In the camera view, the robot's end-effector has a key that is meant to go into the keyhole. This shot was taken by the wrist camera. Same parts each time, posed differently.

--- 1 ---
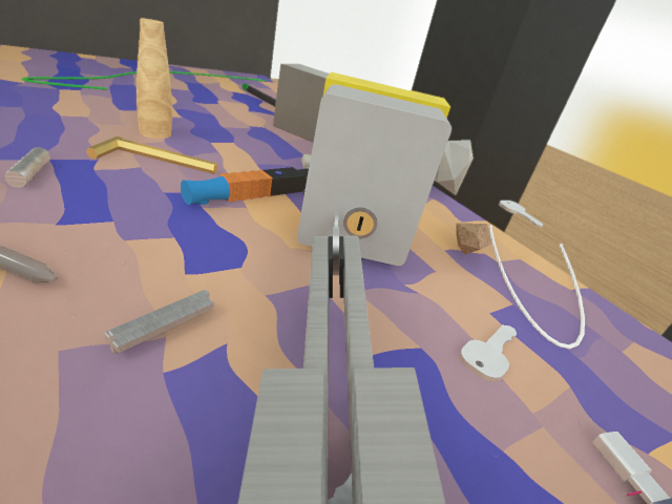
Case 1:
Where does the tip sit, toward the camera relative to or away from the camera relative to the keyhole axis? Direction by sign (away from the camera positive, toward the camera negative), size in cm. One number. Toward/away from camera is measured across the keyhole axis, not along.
-0.2

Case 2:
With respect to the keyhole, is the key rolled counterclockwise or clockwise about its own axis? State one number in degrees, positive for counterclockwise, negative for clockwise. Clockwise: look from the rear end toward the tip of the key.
12

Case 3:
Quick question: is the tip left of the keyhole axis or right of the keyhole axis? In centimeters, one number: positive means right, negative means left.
-1.4

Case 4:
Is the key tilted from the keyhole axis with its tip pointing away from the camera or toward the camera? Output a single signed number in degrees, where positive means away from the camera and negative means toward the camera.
1

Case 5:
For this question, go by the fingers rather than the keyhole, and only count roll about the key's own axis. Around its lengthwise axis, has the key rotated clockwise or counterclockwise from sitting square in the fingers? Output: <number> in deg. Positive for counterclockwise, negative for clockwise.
0

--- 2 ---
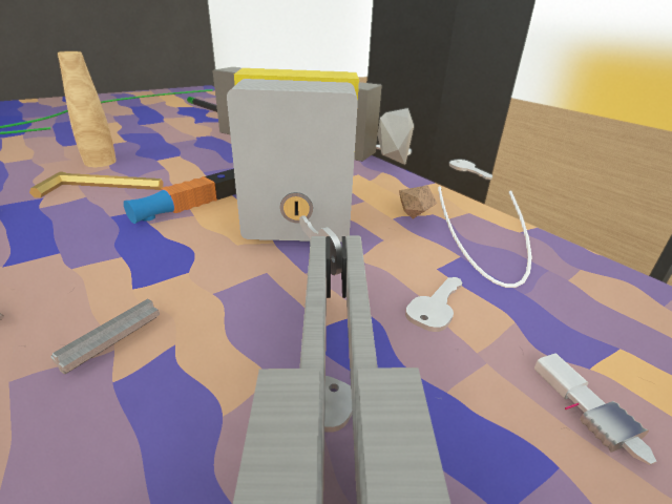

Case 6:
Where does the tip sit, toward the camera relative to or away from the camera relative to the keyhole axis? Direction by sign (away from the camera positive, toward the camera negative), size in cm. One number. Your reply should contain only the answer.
-0.1

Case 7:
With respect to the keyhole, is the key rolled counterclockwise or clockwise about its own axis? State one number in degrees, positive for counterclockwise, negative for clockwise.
2

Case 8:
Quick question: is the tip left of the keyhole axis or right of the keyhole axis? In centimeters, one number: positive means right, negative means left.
0.4

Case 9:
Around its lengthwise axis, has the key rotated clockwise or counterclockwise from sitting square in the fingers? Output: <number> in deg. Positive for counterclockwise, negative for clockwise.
0

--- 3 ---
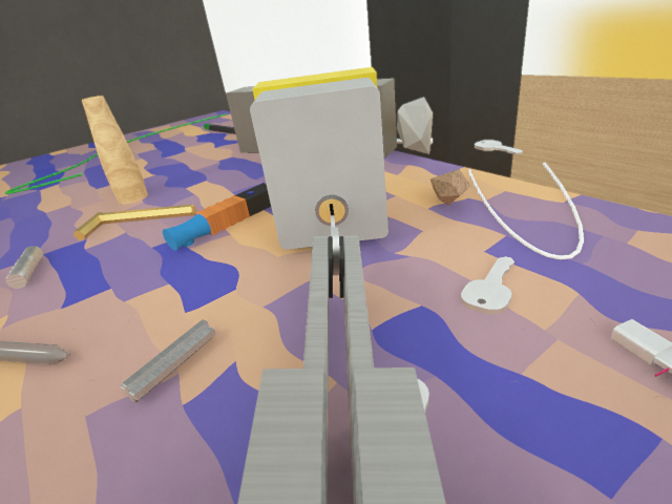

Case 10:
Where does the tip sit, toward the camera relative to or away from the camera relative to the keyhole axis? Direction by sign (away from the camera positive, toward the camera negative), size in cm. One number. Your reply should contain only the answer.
0.2

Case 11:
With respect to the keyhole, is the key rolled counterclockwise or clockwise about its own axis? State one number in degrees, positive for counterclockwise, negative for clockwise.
-7

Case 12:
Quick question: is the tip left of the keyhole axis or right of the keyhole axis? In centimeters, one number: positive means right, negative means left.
0.0

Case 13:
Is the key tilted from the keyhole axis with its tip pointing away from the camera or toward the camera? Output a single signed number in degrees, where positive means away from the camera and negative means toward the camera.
1

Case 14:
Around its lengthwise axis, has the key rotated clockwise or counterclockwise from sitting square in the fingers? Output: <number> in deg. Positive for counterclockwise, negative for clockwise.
0

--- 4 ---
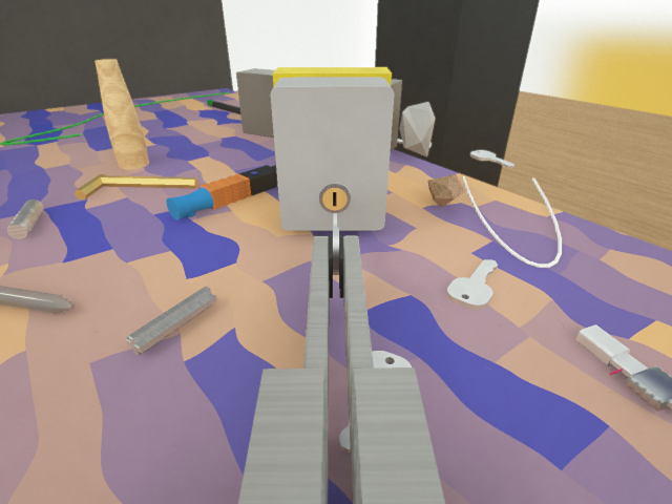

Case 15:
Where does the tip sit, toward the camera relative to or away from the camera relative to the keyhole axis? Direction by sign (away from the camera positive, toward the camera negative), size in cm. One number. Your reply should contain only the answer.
0.0

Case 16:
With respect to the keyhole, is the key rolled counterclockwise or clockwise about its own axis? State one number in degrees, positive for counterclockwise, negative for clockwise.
0

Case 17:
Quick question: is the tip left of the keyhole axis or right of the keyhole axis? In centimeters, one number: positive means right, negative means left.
0.0

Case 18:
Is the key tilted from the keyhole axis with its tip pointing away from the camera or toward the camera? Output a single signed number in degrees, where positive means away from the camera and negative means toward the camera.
0

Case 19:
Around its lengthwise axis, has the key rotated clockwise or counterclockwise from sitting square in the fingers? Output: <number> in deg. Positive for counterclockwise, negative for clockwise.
0

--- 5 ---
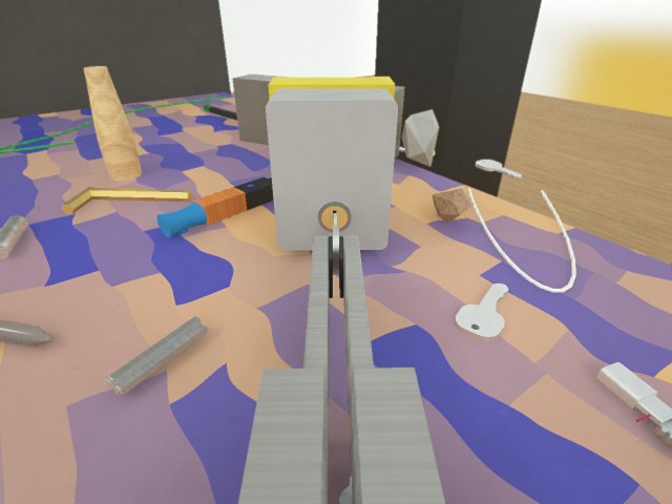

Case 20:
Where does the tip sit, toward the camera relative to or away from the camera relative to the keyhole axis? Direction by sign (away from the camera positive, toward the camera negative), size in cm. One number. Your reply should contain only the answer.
-0.3

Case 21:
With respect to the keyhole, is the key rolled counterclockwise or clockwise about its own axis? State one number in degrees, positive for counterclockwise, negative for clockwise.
0

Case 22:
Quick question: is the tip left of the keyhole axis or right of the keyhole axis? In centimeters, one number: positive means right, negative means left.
0.0

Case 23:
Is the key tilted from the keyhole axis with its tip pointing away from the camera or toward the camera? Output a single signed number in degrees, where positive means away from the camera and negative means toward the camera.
0

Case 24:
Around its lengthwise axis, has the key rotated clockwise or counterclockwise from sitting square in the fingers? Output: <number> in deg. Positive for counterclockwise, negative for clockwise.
0

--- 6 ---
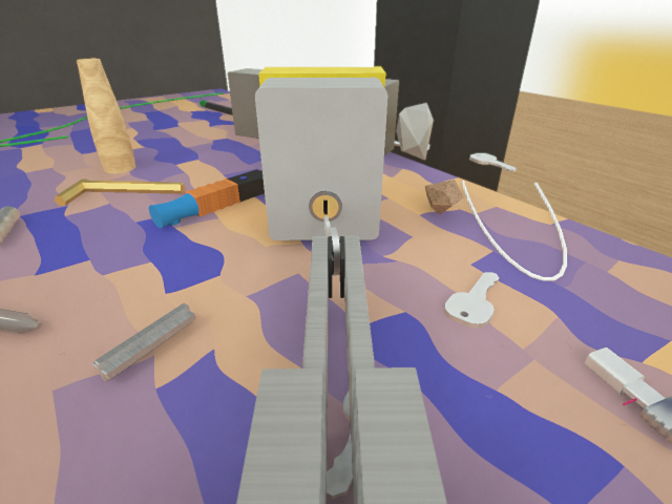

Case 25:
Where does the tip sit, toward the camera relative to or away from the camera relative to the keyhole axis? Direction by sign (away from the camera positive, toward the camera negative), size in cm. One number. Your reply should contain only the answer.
0.4

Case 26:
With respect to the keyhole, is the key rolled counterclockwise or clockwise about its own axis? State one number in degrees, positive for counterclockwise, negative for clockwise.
0

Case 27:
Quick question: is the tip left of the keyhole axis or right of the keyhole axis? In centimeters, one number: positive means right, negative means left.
0.0

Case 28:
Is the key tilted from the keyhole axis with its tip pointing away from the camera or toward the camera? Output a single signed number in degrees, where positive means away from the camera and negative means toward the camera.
2

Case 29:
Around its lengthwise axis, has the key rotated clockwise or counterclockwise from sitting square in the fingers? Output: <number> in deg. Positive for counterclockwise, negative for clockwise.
0

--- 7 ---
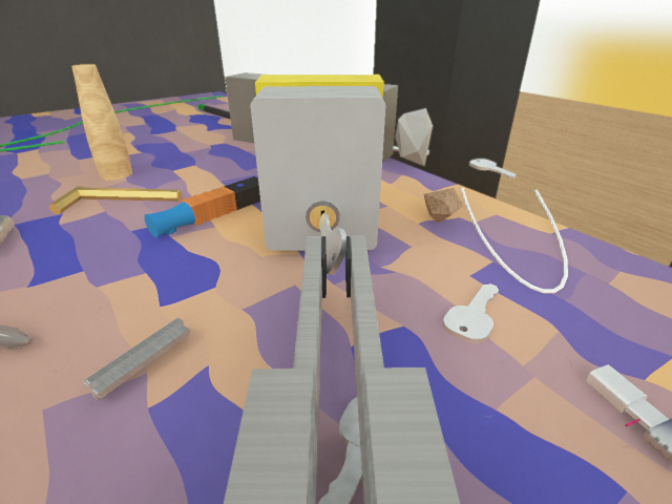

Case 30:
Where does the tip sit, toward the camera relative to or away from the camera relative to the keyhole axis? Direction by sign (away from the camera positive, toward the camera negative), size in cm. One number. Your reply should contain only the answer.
-0.1

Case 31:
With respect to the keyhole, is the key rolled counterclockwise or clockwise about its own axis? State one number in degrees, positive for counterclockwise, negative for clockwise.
-24

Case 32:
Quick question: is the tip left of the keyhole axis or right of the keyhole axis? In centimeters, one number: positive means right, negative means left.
0.0

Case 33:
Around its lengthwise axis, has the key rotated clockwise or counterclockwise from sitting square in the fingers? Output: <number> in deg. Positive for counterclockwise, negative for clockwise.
-24
